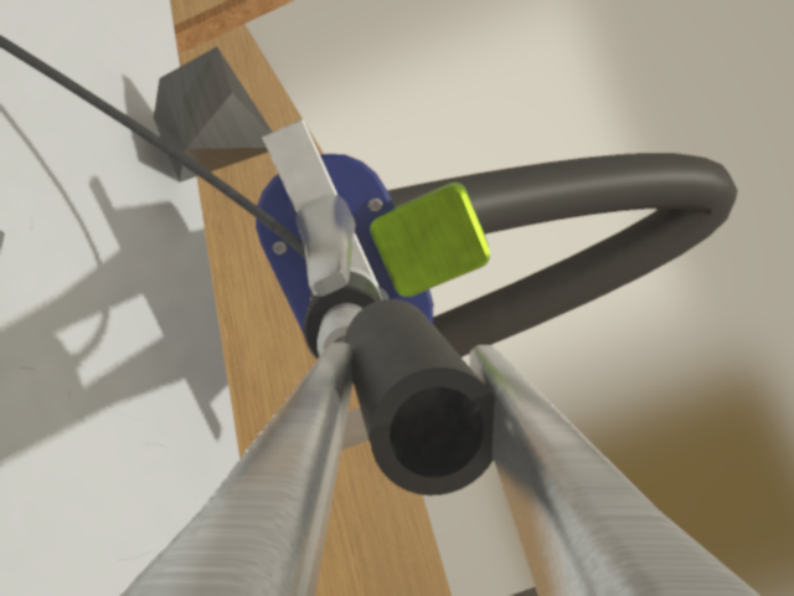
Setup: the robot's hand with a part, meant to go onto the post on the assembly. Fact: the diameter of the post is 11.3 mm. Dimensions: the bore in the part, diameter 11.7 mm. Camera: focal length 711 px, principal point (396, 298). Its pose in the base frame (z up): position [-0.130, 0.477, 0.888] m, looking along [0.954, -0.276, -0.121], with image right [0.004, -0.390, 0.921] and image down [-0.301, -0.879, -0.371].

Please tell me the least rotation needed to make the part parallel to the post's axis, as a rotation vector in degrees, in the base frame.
[-1, -2, -4]
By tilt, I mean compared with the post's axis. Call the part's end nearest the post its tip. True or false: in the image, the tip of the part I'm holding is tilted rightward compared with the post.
False
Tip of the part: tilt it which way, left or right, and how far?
4° to the right
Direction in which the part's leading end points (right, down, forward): [-0.14, -0.18, 0.97]
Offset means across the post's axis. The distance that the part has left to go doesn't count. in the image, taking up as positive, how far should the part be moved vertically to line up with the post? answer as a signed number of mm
-1.6 mm
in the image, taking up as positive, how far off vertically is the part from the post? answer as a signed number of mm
+1.6 mm
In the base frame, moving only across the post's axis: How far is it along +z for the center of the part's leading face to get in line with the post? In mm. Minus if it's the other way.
-7.8
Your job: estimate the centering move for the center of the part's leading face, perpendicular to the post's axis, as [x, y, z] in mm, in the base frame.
[-0.9, 1.6, -7.8]
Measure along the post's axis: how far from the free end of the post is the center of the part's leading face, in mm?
Hard to tell when looking along the axis: probably 0 to 7 mm. A side view would settle it.
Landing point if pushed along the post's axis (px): (388, 340)
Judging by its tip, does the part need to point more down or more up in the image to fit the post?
down
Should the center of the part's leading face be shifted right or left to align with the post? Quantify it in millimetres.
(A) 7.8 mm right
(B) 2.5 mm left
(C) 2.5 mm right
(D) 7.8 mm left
D
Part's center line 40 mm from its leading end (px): (430, 420)
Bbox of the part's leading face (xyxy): [344, 298, 433, 386]
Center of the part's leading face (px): (389, 343)
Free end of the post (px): (346, 350)
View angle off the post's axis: 12 degrees
